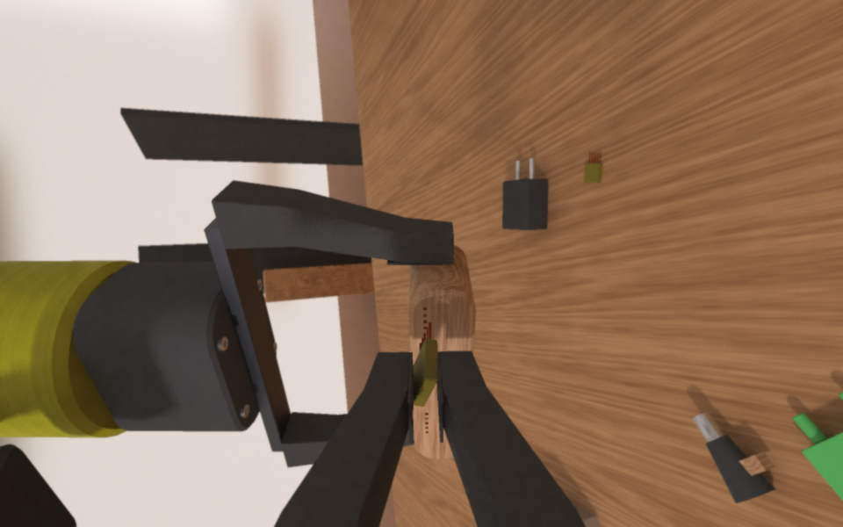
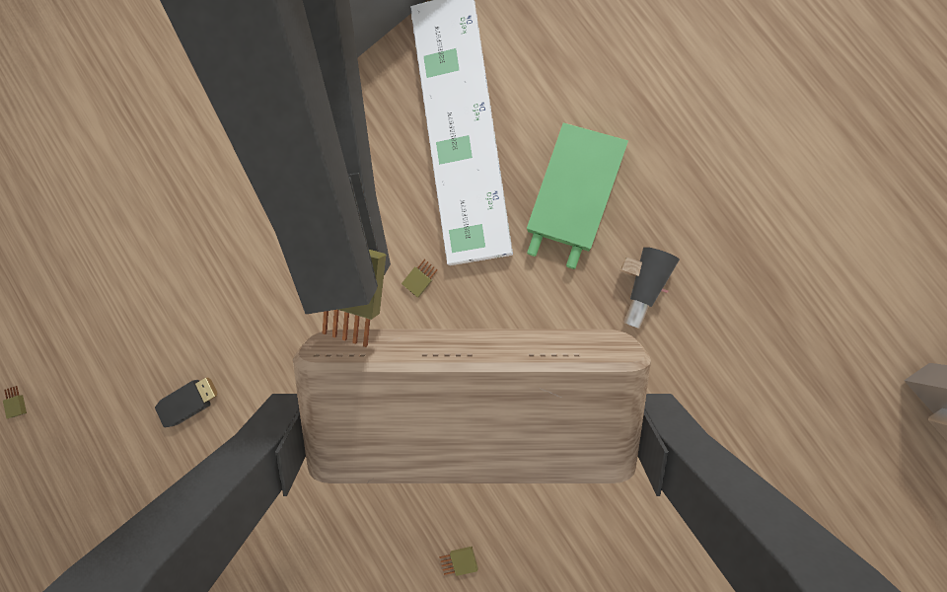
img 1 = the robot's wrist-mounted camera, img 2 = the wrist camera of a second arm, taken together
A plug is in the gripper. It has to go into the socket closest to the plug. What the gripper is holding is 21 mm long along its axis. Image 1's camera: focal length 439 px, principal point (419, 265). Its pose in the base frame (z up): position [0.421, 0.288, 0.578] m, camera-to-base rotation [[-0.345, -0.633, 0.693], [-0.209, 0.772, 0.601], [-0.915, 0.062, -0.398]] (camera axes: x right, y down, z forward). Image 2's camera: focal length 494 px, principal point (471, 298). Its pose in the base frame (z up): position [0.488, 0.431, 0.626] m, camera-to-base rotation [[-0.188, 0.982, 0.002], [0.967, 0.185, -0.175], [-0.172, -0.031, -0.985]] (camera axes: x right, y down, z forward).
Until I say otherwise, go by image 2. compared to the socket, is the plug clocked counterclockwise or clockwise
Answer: clockwise
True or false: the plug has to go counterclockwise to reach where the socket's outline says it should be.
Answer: True.
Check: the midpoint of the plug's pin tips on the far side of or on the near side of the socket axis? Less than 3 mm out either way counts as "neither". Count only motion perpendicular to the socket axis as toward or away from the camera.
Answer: neither
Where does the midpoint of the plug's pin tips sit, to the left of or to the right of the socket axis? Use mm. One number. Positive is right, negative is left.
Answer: 1.4
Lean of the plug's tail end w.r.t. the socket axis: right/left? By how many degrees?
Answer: right, 9°
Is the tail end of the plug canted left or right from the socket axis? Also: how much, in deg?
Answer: right, 9°
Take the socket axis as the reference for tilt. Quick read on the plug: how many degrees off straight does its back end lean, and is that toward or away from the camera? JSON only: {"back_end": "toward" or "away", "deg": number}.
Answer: {"back_end": "toward", "deg": 4}
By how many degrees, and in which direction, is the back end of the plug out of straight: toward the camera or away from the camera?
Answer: 4°, toward the camera
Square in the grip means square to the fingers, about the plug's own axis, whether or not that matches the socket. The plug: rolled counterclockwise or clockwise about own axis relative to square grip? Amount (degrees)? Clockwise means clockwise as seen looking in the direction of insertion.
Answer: clockwise, 17°
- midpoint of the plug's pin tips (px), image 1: (425, 333)
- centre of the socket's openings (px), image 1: (425, 322)
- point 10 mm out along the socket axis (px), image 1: (425, 343)
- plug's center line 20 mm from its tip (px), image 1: (424, 389)
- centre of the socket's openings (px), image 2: (339, 355)
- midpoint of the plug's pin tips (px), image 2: (344, 339)
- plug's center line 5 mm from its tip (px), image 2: (346, 319)
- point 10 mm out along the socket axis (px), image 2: (335, 313)
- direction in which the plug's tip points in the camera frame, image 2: [-0.17, 0.92, 0.36]
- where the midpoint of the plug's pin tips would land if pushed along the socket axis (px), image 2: (346, 355)
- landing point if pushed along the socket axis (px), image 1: (425, 325)
